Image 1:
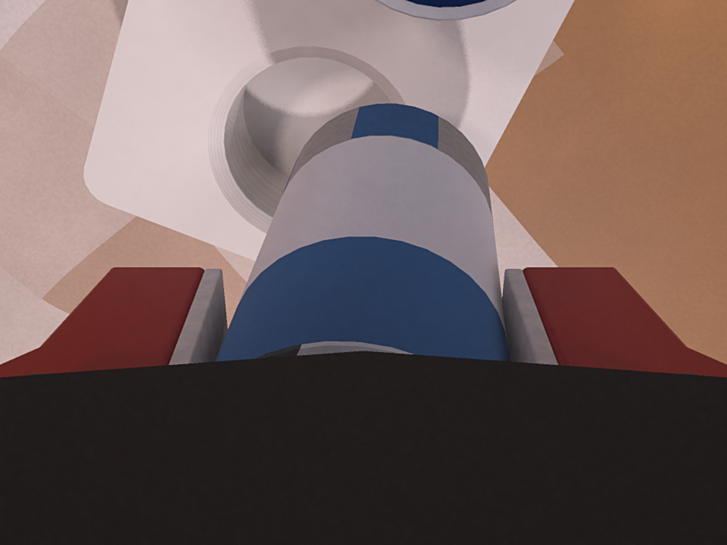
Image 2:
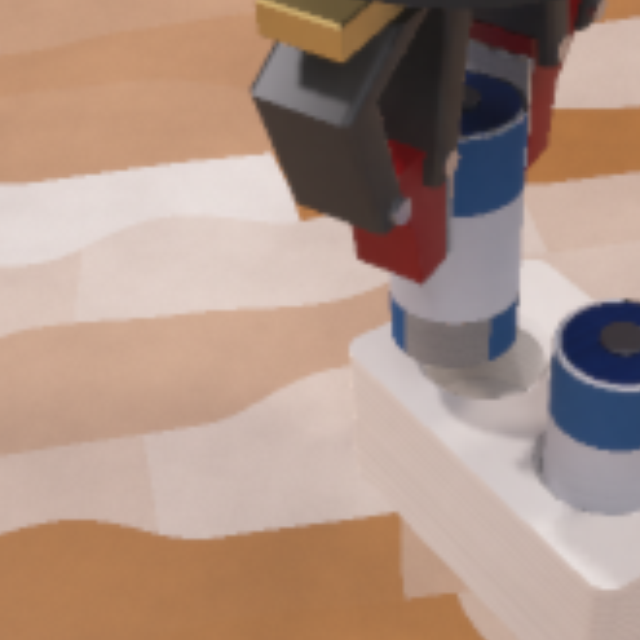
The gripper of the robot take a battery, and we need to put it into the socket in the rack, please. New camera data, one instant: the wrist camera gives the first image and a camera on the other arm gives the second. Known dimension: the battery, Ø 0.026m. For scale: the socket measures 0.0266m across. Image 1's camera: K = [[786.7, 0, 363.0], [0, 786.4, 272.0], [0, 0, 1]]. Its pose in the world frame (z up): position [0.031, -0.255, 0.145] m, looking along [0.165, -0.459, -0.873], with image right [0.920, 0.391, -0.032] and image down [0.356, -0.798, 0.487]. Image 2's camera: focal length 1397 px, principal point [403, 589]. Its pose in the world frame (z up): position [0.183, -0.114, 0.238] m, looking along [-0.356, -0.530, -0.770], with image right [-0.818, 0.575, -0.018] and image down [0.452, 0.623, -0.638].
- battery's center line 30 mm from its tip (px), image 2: [455, 201]
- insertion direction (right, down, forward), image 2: [0.02, 0.64, 0.77]
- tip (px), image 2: [454, 330]
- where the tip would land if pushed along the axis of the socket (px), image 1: [389, 160]
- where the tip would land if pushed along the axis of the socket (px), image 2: [453, 379]
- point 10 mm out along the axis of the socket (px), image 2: [485, 315]
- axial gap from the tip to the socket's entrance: 13.4 mm

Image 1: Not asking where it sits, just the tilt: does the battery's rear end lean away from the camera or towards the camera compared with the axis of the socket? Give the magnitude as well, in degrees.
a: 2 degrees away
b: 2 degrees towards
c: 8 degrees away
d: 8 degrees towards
a

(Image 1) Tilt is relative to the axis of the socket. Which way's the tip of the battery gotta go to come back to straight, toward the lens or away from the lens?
Away

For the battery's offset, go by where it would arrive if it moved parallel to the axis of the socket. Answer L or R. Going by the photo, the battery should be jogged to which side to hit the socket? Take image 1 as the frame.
L

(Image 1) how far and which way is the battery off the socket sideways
11.2 mm right
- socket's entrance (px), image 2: [484, 351]
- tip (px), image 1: [389, 198]
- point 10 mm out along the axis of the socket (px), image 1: [306, 178]

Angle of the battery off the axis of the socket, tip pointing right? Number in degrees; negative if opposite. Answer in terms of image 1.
3

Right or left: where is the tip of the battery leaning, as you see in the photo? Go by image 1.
right
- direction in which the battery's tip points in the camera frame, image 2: [0.02, 0.69, 0.73]
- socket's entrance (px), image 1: [312, 152]

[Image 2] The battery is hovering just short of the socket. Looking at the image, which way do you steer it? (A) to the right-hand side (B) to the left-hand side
A

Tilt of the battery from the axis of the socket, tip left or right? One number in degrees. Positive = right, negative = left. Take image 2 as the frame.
0
